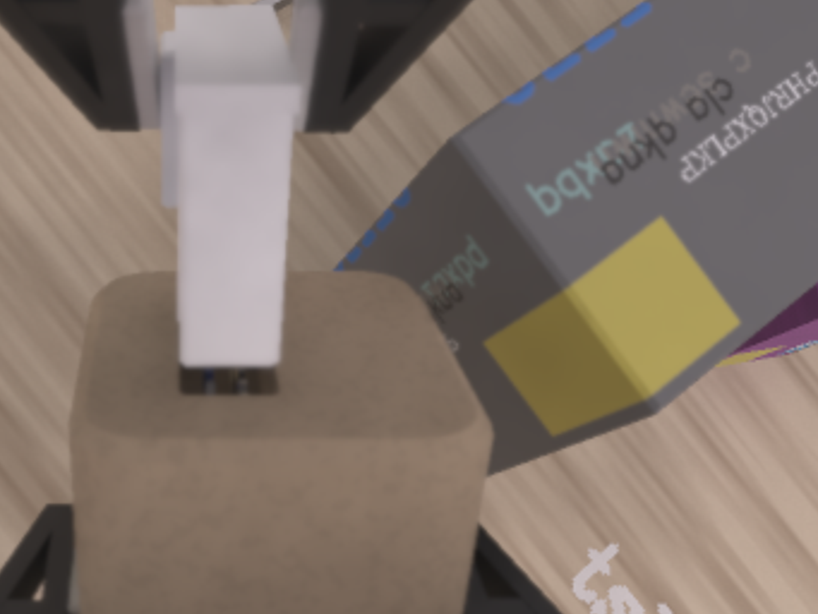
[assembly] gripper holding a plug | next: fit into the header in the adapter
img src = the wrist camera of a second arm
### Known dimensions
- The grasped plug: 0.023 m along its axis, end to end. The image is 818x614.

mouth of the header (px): (223, 335)
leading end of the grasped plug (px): (223, 300)
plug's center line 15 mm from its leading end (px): (227, 139)
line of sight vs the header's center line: 68°
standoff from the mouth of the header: 3.5 mm
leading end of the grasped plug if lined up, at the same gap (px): (224, 300)
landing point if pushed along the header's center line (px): (223, 335)

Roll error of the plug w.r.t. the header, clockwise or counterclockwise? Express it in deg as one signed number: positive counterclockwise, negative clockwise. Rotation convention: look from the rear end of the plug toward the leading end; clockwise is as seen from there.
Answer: 0

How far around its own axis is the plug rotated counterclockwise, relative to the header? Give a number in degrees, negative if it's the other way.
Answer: 0

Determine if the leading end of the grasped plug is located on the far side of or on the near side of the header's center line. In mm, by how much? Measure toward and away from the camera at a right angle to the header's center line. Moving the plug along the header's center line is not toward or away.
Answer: 0.0 mm

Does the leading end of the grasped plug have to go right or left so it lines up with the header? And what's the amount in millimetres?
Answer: 0.1 mm right

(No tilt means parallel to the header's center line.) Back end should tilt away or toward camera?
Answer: away

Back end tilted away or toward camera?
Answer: toward

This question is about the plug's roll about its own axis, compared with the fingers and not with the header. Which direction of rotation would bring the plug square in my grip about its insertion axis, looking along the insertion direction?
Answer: Clockwise

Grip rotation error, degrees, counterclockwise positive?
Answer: +3°
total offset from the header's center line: 0.1 mm
